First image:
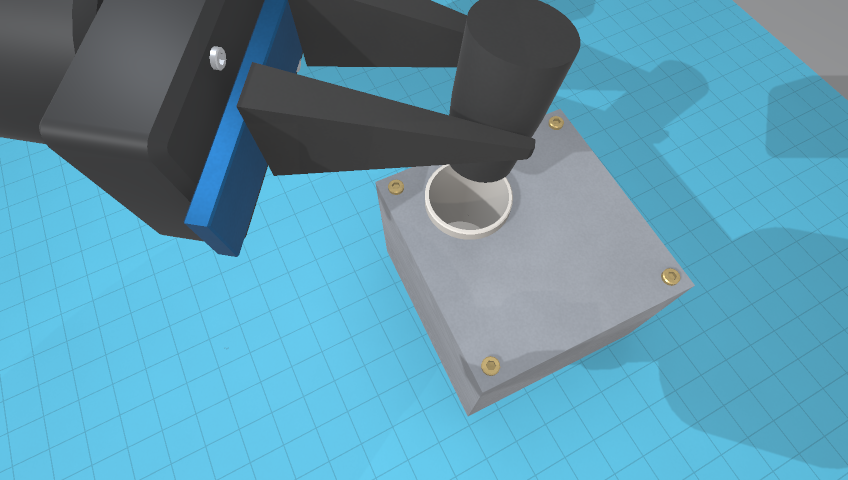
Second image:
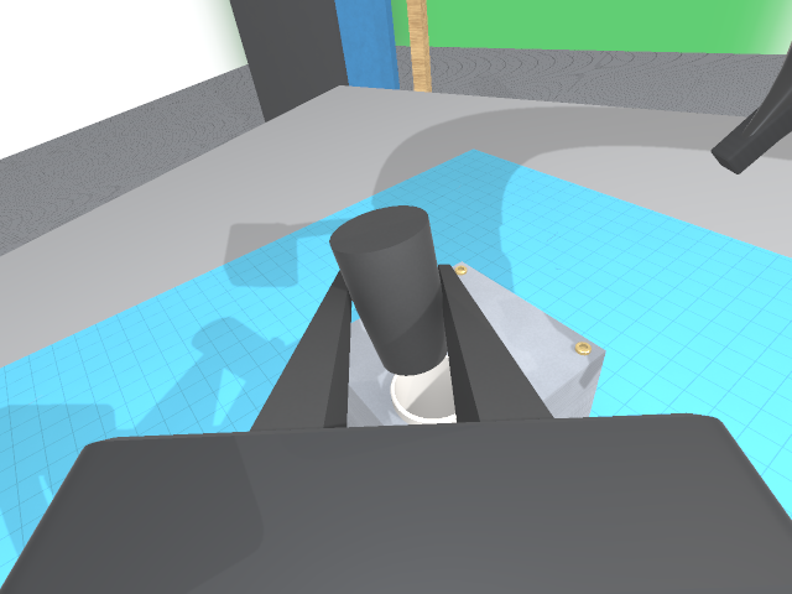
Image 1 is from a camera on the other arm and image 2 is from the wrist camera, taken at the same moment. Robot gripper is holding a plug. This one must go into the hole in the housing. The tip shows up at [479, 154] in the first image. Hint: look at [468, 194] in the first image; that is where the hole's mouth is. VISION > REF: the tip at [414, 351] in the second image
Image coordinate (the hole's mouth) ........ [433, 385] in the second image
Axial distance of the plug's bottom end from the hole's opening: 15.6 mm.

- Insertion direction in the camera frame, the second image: [0.11, 0.76, 0.64]
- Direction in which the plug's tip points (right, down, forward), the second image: [0.24, 0.82, 0.52]
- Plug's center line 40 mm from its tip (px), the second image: [382, 240]
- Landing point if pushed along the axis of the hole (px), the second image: [418, 383]
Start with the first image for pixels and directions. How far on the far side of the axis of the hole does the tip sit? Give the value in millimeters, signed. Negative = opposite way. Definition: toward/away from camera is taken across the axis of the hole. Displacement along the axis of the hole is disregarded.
5.0
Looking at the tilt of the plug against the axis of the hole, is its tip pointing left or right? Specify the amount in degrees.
Left, 7°
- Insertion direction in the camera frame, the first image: [0.00, 0.44, 0.90]
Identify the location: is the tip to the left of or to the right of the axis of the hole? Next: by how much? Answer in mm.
Right, 1.4 mm
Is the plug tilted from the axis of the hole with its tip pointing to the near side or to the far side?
Near side
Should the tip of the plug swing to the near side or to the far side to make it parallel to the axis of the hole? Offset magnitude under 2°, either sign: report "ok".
Far side
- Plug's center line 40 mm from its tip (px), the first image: [519, 43]
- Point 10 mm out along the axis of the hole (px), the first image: [471, 177]
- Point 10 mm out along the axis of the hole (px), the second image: [431, 365]
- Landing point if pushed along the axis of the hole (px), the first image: [475, 182]
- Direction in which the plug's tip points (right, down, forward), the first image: [-0.15, 0.53, 0.84]
